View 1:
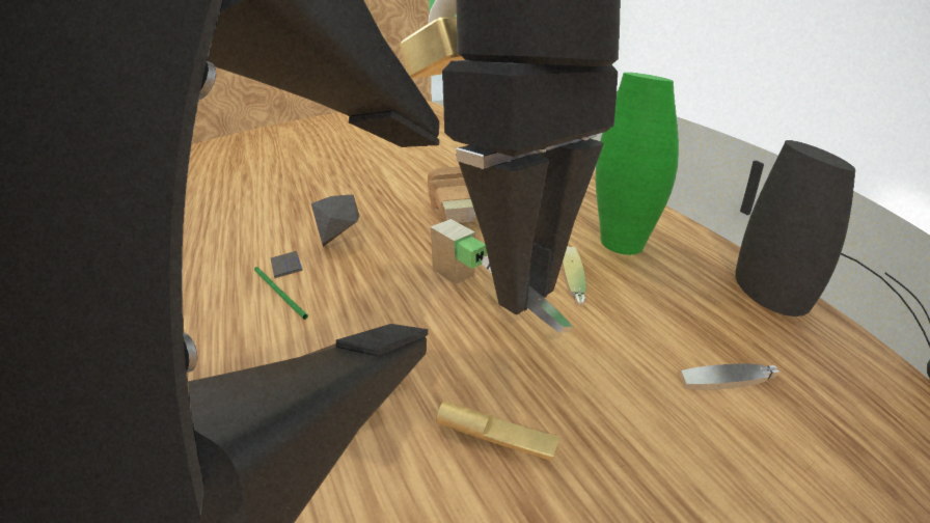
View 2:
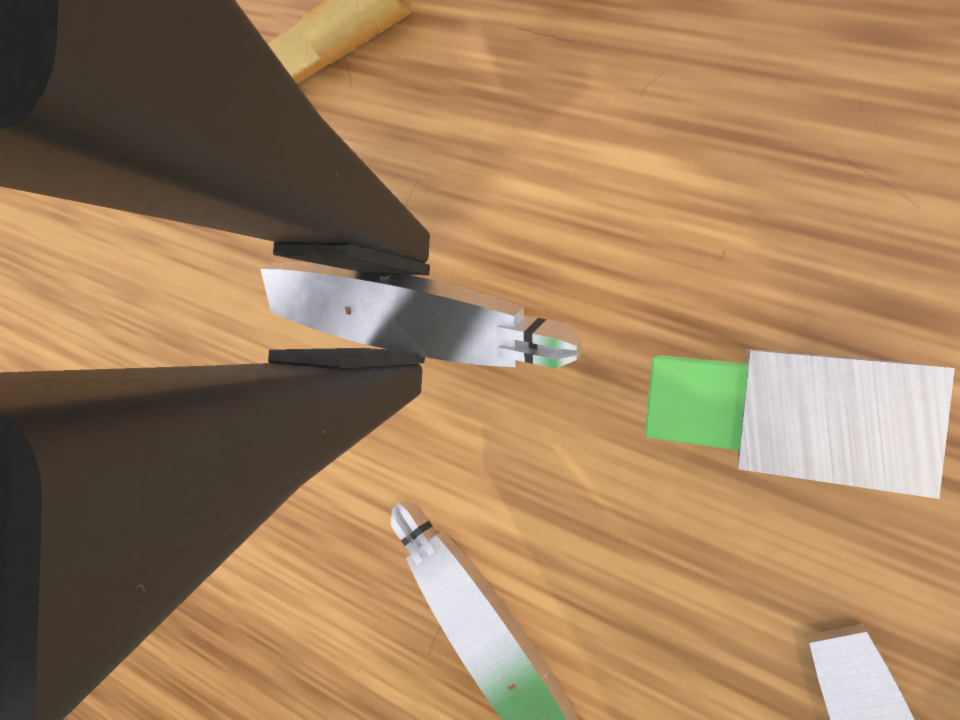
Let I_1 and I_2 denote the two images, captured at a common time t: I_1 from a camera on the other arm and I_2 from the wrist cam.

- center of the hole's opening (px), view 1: (479, 256)
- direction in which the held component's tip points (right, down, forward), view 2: [0.87, 0.19, -0.45]
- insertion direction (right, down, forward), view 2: [0.93, 0.09, -0.36]
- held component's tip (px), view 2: (579, 349)
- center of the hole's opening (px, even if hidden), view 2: (652, 394)
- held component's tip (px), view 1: (484, 258)
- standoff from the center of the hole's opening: 12.2 mm
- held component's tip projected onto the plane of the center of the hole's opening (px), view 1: (471, 250)
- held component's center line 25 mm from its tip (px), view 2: (456, 324)

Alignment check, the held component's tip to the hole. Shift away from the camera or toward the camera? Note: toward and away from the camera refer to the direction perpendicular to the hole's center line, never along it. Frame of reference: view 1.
away

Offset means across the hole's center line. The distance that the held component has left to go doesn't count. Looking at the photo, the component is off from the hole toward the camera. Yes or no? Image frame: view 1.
Yes

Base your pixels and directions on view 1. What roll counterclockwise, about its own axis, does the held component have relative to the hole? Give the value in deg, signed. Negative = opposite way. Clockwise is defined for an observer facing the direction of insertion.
-28

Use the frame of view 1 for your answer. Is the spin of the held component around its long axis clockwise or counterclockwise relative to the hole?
clockwise

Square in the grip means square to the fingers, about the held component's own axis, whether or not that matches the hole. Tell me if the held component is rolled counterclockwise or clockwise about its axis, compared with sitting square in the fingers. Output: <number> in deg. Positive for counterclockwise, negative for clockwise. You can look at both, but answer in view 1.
-27
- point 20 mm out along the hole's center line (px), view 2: (545, 382)
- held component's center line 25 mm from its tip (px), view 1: (509, 279)

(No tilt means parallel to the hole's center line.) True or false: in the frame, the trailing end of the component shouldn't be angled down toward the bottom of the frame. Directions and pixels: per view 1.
True

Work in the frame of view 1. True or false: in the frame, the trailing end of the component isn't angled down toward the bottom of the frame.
False
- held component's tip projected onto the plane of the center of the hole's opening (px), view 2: (651, 356)
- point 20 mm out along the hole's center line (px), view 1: (500, 269)

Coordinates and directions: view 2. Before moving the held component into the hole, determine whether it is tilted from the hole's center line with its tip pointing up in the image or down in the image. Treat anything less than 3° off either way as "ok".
down

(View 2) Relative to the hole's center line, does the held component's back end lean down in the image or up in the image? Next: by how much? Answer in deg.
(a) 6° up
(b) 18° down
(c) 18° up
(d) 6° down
a

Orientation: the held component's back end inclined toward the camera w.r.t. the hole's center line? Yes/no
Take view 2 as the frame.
no
